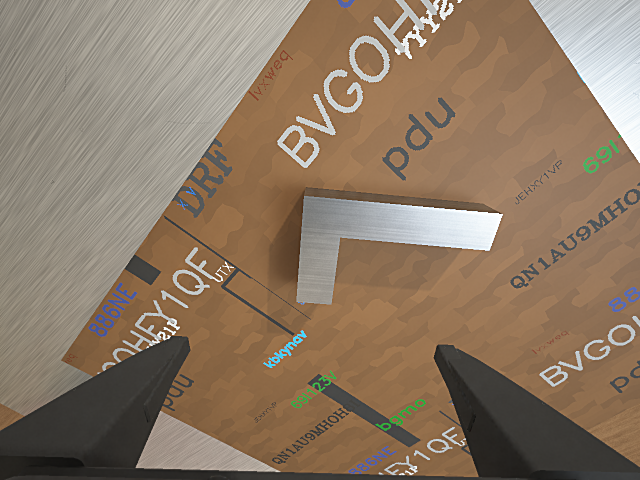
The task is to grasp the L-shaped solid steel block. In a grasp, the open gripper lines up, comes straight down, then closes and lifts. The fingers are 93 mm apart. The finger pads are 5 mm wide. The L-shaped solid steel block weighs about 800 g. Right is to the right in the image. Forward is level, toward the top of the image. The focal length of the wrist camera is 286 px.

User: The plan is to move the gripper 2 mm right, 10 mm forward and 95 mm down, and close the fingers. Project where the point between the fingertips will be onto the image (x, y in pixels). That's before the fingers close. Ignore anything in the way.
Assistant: (319, 230)

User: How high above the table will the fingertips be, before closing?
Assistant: 13 mm

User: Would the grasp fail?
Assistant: Yes.
